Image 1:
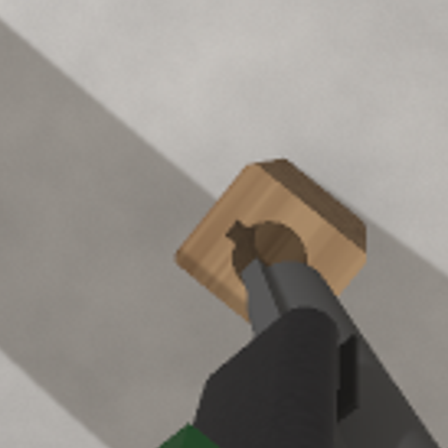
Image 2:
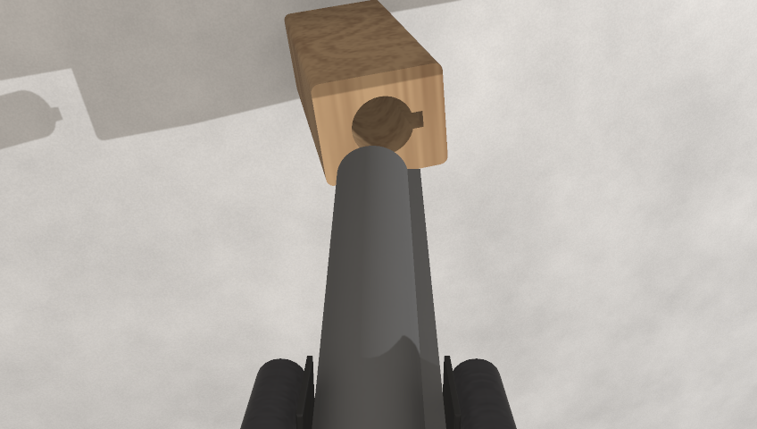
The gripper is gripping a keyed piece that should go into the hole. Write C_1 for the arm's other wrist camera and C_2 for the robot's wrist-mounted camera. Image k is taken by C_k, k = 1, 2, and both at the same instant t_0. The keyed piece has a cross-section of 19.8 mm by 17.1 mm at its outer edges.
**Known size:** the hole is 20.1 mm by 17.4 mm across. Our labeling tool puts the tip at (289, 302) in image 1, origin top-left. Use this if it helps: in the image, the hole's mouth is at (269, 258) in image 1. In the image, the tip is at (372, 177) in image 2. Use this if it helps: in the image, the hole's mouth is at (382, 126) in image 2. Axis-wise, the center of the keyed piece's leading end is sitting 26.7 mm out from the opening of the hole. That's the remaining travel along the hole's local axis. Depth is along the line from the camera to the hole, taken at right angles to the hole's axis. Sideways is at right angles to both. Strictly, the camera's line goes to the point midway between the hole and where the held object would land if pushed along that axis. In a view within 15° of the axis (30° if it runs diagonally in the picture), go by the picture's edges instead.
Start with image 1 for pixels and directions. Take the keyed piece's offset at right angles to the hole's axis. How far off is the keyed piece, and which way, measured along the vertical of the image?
5 mm toward the bottom
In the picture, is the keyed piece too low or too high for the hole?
It's too low in the picture.
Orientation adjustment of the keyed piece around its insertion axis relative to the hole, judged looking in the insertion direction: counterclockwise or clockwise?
counterclockwise
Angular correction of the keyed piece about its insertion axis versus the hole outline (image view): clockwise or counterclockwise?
counterclockwise
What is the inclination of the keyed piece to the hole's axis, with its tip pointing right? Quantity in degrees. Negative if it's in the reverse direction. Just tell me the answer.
-12
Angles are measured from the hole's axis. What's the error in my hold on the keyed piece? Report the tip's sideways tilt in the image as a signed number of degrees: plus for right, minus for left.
-12°
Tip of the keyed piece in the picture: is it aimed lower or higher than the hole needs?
higher
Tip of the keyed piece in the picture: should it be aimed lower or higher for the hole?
lower
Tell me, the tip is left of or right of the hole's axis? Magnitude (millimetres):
Right, 7 mm
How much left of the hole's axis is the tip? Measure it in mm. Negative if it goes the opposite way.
-7
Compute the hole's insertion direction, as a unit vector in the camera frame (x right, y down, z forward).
[0.01, -0.05, 1.00]
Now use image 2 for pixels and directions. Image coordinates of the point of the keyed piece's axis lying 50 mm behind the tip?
(370, 328)
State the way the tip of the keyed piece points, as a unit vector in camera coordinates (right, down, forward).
[0.00, -0.58, 0.82]
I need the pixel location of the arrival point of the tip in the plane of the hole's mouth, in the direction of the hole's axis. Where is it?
(352, 133)
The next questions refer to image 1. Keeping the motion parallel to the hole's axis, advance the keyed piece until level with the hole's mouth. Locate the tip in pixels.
(298, 280)
